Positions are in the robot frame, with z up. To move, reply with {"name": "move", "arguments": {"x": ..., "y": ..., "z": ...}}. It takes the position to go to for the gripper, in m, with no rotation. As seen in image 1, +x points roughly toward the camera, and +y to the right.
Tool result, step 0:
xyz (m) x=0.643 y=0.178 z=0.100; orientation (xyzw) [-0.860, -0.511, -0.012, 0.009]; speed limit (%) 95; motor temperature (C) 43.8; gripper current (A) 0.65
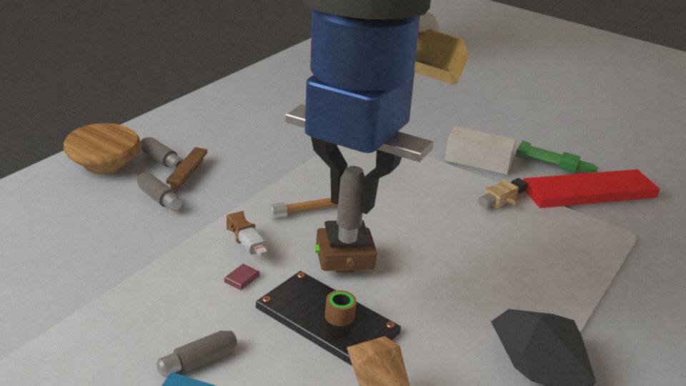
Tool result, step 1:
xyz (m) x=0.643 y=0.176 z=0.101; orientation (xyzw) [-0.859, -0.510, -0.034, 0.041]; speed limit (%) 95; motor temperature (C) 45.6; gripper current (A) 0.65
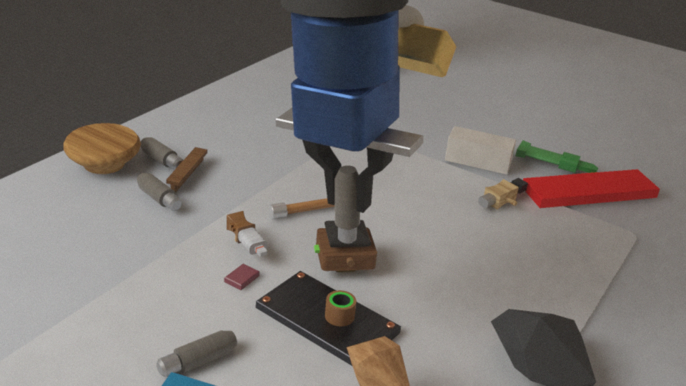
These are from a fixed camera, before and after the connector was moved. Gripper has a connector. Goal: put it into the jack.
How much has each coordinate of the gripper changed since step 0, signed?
x=0.000 y=-0.002 z=0.001
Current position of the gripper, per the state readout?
x=0.643 y=0.176 z=0.101
